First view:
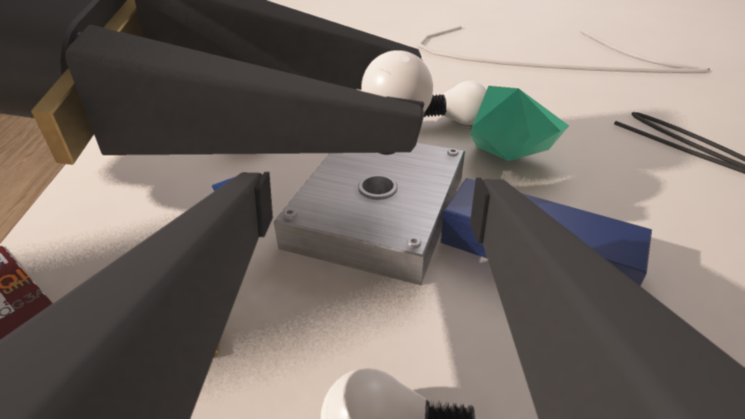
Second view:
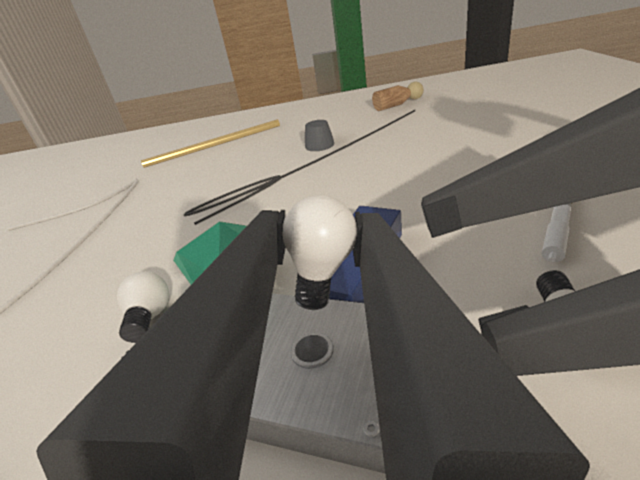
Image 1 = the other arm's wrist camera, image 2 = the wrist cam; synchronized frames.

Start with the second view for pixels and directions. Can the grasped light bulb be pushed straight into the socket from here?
No. Tilt the grasped light bulb's tail end 16.3° left and 6.3° closer to the camera, pivoting on its bottom. Move the grasped light bulb 4.4 mm left and 2.3 mm closer to the camera. Then slide it straight in.
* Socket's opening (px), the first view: (377, 185)
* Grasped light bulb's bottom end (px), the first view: (384, 144)
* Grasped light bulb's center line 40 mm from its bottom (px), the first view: (402, 67)
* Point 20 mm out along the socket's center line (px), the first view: (377, 148)
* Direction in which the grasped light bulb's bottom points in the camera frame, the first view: [-0.14, 0.59, 0.80]
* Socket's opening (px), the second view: (311, 348)
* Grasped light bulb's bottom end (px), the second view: (311, 300)
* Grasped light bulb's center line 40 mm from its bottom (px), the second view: (322, 208)
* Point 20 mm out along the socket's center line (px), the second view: (303, 315)
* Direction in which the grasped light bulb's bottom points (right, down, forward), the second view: [-0.11, 0.90, 0.43]
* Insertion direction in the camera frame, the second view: [0.15, 0.81, 0.56]
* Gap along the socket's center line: 24.5 mm
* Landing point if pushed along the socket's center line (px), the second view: (320, 341)
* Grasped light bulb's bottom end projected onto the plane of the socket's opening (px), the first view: (384, 190)
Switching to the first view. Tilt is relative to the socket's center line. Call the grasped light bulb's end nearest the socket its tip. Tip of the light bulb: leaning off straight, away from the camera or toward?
Away
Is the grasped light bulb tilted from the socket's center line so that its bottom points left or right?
Left
